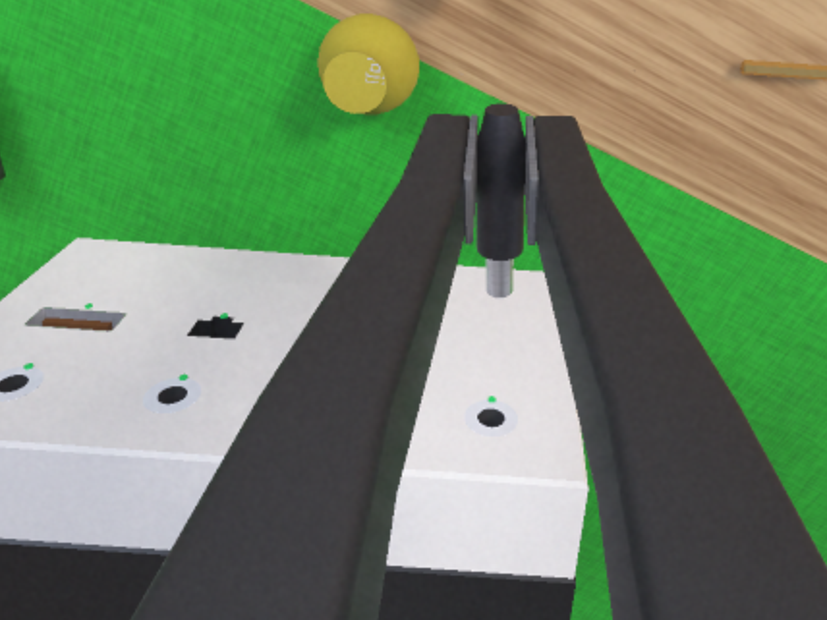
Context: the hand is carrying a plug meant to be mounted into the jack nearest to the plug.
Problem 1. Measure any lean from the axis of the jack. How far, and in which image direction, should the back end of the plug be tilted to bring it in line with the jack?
3.4° to the right
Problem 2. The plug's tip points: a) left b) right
b
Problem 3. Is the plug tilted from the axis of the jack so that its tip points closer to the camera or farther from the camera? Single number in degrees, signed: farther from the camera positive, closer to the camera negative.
4.9
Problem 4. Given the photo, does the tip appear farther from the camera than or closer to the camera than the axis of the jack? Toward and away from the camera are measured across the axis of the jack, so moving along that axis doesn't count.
Closer
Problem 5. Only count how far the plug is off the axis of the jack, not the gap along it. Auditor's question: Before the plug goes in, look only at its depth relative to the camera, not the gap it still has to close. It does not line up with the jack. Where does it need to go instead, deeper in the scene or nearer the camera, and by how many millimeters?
Deeper in the scene, 1.6 mm
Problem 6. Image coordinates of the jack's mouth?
[491, 417]
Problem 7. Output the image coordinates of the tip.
[499, 293]
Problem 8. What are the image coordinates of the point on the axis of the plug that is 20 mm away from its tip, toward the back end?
[500, 208]
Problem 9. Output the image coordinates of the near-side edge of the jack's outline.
[490, 427]
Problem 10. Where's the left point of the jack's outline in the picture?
[477, 416]
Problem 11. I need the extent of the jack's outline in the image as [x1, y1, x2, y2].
[477, 408, 504, 427]
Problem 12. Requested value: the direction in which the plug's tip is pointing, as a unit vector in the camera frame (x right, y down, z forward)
[-0.01, 0.89, 0.46]
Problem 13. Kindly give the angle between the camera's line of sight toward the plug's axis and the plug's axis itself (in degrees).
53.9
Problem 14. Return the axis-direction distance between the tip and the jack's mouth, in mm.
33.6
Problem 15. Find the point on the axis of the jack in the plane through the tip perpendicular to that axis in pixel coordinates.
[502, 289]
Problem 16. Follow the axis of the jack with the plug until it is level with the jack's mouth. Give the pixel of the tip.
[488, 422]
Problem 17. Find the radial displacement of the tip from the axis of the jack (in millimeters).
1.7
